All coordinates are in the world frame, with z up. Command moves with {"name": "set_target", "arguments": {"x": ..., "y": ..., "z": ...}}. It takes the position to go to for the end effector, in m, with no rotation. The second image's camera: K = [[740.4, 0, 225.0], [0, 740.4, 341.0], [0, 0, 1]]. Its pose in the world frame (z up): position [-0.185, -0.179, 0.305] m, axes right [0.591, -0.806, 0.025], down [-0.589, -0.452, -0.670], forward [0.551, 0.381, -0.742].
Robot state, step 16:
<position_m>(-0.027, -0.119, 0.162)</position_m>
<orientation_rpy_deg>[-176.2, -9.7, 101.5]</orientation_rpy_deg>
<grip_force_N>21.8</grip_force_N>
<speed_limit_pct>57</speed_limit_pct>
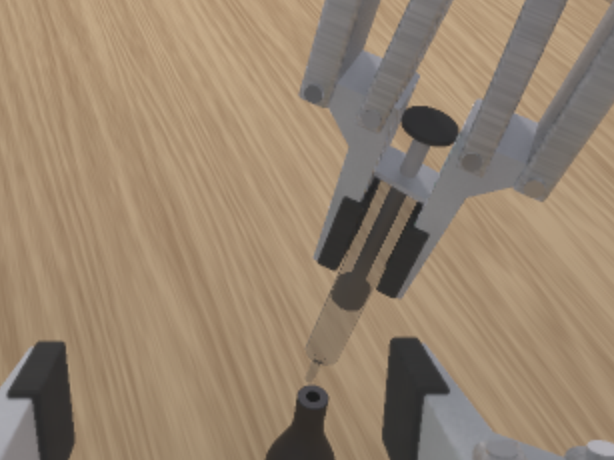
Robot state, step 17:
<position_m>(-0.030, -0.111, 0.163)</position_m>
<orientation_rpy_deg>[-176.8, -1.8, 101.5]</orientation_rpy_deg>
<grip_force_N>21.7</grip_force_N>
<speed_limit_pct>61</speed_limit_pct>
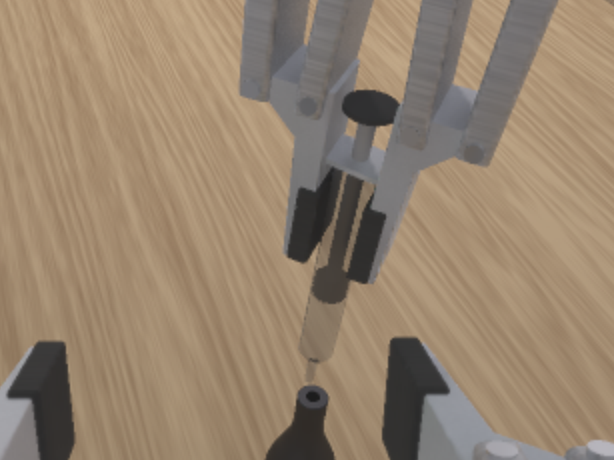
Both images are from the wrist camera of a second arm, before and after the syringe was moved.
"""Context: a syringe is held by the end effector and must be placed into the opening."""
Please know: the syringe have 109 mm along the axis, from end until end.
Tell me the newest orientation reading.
[-176.8, -1.8, 101.5]
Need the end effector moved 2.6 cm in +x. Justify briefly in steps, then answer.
Now at (-0.030, -0.111, 0.163)
Move by (0.026, 0.000, 0.000)
x: -0.030 + 0.026 = -0.004
y: -0.111 + 0.000 = -0.111
z: 0.163 + 0.000 = 0.163
Answer: {"name": "set_target", "arguments": {"x": -0.004, "y": -0.111, "z": 0.163}}
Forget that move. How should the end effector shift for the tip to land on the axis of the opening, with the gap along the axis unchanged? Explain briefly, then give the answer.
Now at (-0.030, -0.111, 0.163)
Move by (0.004, -0.001, 0.000)
x: -0.030 + 0.004 = -0.026
y: -0.111 - 0.001 = -0.112
z: 0.163 + 0.000 = 0.163
Answer: {"name": "set_target", "arguments": {"x": -0.026, "y": -0.112, "z": 0.163}}
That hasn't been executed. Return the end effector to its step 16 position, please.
{"name": "set_target", "arguments": {"x": -0.027, "y": -0.119, "z": 0.162}}
